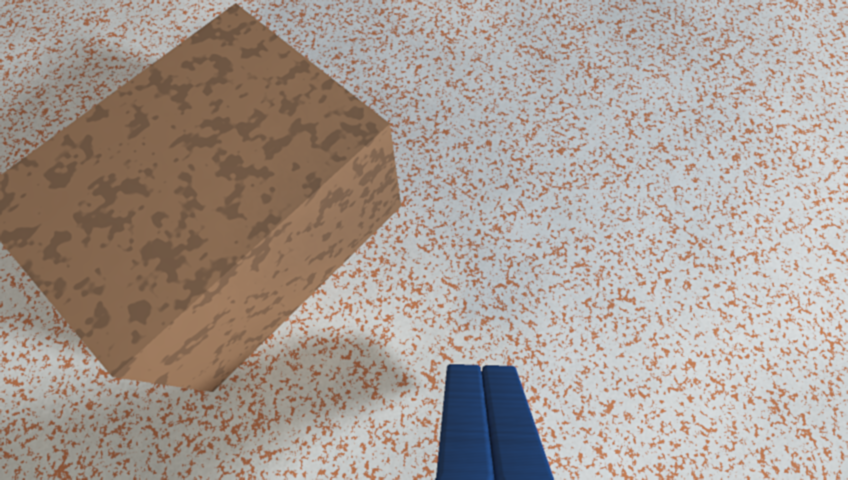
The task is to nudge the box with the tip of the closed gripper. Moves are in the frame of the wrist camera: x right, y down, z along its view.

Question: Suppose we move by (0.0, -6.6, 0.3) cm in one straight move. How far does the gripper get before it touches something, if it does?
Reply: All the way

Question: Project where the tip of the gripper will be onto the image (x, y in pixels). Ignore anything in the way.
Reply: (476, 76)

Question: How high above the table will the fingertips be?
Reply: 3.9 cm
